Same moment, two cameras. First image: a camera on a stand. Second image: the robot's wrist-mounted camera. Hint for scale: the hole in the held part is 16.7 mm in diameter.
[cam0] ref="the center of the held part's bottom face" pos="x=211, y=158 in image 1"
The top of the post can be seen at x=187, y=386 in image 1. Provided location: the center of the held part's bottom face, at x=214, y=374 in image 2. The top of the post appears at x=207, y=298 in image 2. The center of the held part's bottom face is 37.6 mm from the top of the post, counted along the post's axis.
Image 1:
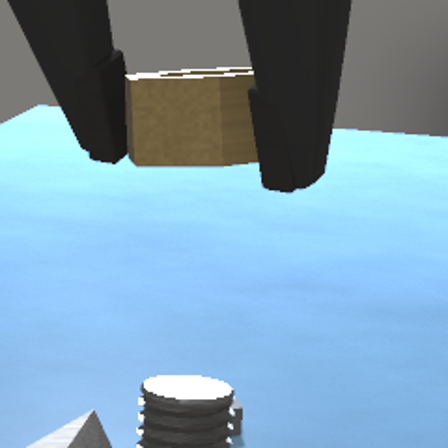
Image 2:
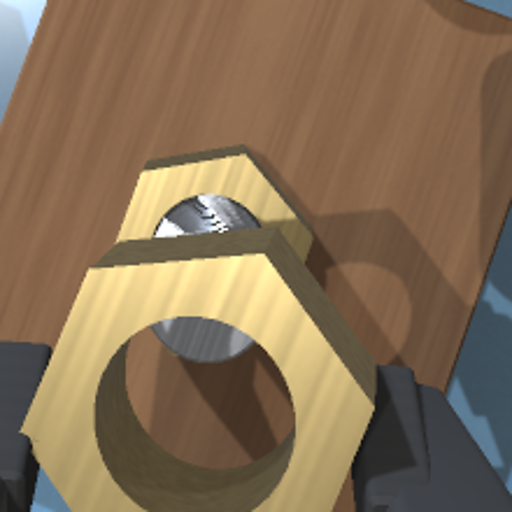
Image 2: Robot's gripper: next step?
Tilt the held part's tail end 7 degrees right, pivoting on its leading end. Move the held part 1 mm left and 1 mm toward the bottom of the picture. Then push it straight on.
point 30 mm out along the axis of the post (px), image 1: x=199, y=206
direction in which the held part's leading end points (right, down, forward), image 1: [0.05, 0.99, 0.16]
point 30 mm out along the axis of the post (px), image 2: x=204, y=367
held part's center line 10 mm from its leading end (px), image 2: x=199, y=407
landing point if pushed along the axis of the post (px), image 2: x=215, y=287
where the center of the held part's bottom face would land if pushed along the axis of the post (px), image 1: x=196, y=386
